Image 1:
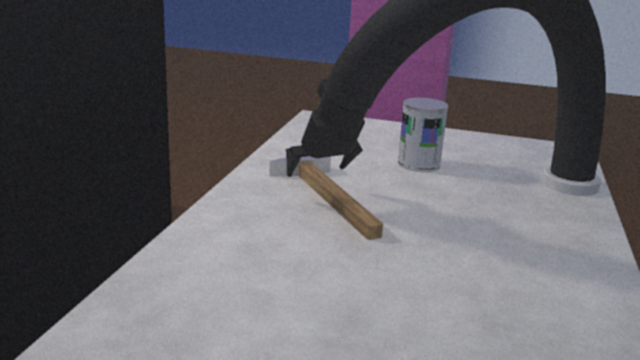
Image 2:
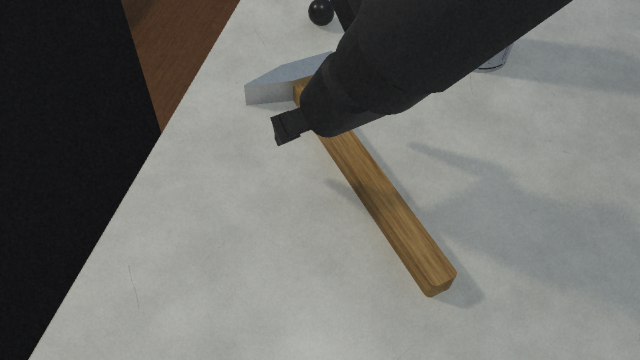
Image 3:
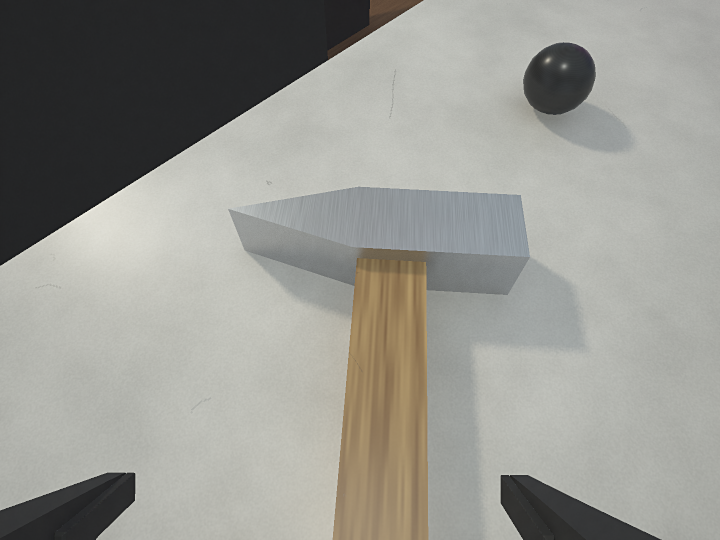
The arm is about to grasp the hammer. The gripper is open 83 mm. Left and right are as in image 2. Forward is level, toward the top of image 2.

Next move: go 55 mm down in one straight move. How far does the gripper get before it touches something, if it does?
About 34 mm
